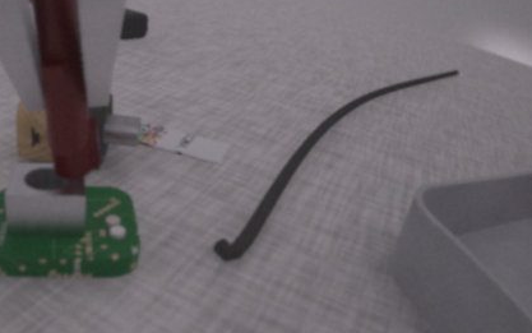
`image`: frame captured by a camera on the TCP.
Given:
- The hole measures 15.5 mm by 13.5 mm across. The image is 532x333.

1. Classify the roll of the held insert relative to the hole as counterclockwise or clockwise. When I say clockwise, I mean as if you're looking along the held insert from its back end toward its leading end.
Clockwise
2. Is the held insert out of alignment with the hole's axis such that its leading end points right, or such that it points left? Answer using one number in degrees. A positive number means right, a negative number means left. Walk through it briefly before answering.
Leading end at (73, 168)
30 mm back along its center line: (64, 77)
If it were straight, that would be at (75, 73)
The difference has a component of 11.6 px left
At about 3.65 px/mm, that's 11.6 / 3.65 = 3.2 mm
Its back end leans asin(3.2 / 30) = 6° that way, so its leading end points right
So: +6
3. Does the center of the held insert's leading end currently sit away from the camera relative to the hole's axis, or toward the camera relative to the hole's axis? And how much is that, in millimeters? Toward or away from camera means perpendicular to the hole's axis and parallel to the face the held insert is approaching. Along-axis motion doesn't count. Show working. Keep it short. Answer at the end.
Leading end at (73, 168), hole at (46, 178)
Gap along the axis ≈ 1.0 mm
Pushed straight in, it lands at (73, 170)
Its miss has a component of 7.9 px away from the camera
Scale that way ≈ 1.68 px/mm
Offset = 7.9 / 1.68 = 4.7 mm
So: Away, 4.7 mm
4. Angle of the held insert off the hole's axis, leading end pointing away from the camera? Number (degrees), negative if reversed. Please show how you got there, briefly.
Leading end at (73, 168)
30 mm back along its center line: (64, 77)
If it were straight, that would be at (75, 73)
The difference has a component of 3.3 px toward the camera
At about 1.13 px/mm, that's 3.3 / 1.13 = 2.9 mm
Its back end leans asin(2.9 / 30) = 6° that way, so its leading end points away from the camera
So: +6
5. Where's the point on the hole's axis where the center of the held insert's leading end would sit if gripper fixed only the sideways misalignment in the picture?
(46, 175)
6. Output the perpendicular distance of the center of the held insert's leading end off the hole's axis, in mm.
9.4 mm
